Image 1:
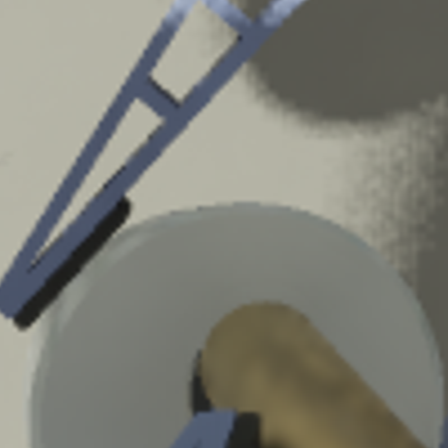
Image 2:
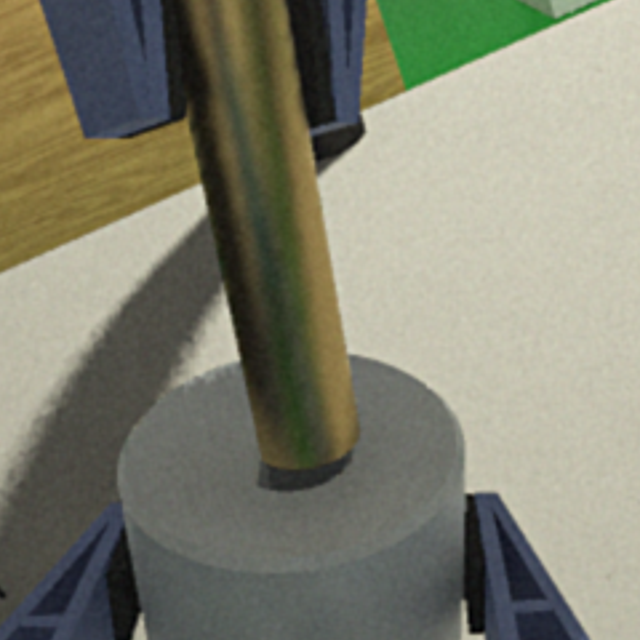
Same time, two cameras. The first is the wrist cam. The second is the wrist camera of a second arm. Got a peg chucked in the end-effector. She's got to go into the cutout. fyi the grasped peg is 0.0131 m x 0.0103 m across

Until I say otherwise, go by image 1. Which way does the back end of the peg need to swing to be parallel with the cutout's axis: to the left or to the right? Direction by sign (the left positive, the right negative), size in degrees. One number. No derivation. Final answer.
1
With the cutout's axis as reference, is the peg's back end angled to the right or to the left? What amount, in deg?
1° right
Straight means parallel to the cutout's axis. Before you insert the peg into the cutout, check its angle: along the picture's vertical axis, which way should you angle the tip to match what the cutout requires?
Down
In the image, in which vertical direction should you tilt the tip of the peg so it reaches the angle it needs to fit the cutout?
Down
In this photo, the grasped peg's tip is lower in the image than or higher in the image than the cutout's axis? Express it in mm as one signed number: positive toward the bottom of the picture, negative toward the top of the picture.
-3.6
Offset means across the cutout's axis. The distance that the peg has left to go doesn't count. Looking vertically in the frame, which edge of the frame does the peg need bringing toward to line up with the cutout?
The bottom edge
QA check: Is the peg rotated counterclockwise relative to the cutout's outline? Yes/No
No
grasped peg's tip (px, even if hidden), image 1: (261,361)
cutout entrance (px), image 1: (256,393)
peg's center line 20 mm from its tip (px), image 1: (294,407)
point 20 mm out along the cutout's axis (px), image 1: (285,409)
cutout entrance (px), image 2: (293,451)
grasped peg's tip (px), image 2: (309,443)
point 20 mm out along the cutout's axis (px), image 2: (282,317)
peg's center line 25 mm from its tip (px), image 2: (272,258)
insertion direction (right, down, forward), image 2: [0.01, 0.87, 0.49]
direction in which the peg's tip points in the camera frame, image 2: [0.13, 0.91, 0.40]
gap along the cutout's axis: 3.3 mm
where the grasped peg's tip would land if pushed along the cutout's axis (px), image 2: (310,464)
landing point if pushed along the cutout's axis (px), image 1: (257,359)
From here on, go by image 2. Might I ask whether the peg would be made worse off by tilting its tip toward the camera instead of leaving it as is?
Yes
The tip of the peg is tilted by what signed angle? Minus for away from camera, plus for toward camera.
+7°
